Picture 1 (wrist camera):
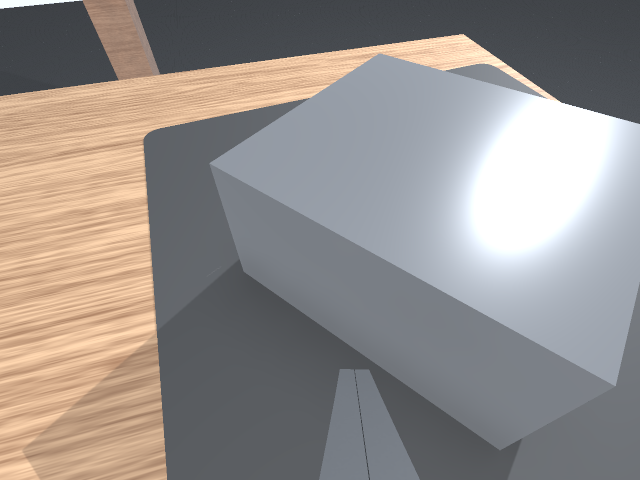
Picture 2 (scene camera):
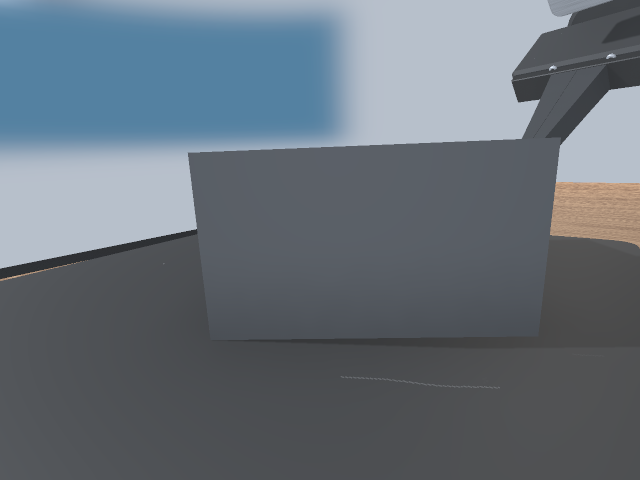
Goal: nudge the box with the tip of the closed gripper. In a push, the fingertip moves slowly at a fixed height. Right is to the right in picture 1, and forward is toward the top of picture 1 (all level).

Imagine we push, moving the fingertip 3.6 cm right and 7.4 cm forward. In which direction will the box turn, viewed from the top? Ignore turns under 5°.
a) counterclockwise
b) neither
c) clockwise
b
